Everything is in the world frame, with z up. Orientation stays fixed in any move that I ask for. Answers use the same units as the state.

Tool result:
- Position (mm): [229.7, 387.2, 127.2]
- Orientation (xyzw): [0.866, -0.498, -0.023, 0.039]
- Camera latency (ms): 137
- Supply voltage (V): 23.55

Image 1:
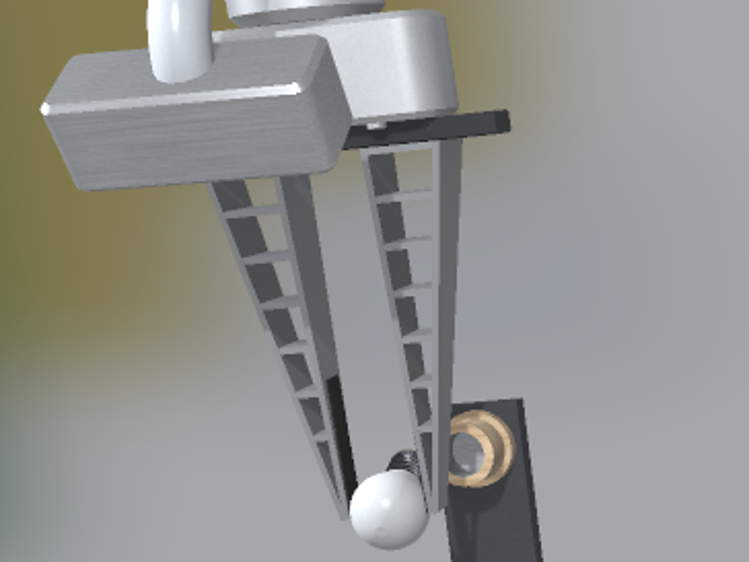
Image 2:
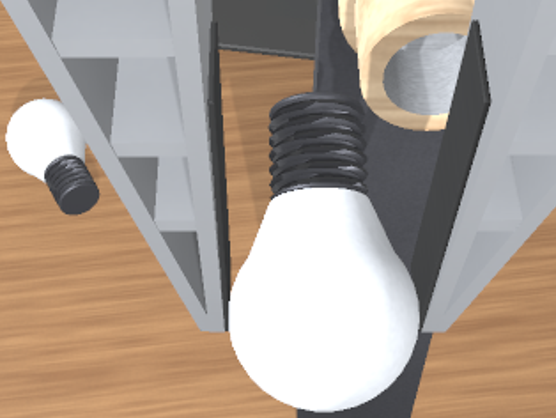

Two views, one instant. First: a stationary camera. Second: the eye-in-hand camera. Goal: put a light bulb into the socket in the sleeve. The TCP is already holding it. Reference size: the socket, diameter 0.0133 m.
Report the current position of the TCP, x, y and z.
[229.7, 387.2, 127.2]
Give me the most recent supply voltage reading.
23.55 V
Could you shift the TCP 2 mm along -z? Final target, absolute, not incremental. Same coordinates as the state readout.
[229.7, 387.2, 125.2]
